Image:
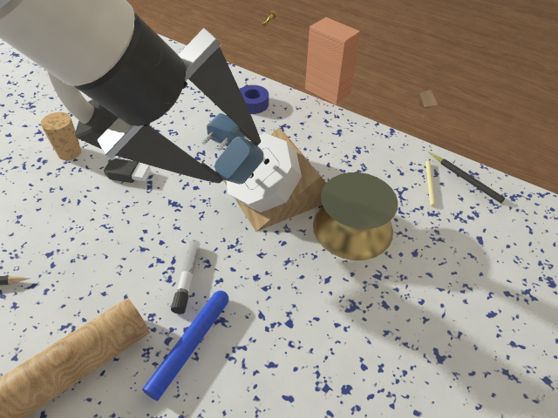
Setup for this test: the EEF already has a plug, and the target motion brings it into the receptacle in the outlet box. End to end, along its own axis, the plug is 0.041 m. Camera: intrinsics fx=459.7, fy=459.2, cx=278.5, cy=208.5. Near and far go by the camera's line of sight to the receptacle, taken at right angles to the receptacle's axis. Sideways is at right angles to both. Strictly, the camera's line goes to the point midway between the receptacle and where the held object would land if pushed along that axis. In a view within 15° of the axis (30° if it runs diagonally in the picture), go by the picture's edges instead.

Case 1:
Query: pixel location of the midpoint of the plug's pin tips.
[256, 167]

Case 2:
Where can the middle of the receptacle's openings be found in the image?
[258, 168]

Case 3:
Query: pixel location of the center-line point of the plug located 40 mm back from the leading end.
[232, 158]

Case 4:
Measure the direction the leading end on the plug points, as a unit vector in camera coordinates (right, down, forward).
[0.44, 0.10, 0.89]

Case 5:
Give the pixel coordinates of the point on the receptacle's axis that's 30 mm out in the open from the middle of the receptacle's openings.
[241, 153]

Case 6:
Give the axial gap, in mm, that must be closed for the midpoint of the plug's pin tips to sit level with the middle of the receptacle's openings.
6 mm

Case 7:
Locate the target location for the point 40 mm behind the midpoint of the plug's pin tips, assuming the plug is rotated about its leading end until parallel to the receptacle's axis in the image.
[232, 146]

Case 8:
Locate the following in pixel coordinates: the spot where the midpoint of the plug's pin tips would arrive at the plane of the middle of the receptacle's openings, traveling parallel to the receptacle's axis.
[260, 170]

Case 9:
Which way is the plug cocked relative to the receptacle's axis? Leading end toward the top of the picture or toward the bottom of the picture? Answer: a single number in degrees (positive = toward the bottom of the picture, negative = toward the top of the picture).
-10

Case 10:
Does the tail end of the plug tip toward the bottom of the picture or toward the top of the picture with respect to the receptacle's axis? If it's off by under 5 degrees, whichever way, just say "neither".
down

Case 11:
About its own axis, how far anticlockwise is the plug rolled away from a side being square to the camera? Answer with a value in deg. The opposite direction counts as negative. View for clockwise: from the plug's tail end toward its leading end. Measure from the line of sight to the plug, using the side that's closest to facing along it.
-22

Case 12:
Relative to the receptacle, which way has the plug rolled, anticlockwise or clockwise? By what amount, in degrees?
anticlockwise, 4 degrees

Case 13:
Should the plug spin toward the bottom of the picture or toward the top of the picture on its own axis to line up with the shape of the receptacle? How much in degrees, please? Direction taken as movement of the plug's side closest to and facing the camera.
down, 4 degrees

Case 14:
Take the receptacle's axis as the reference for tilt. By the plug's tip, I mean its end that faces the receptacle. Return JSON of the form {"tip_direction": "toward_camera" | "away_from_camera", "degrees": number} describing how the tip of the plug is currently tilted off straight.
{"tip_direction": "away_from_camera", "degrees": 12}

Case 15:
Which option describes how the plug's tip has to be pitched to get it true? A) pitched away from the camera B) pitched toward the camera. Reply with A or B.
B

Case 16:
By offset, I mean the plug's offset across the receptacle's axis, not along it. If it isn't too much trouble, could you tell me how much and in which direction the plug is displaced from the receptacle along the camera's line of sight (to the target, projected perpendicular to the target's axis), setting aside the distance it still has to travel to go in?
3 mm toward the camera

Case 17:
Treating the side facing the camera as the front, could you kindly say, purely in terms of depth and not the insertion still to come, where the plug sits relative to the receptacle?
In front of it
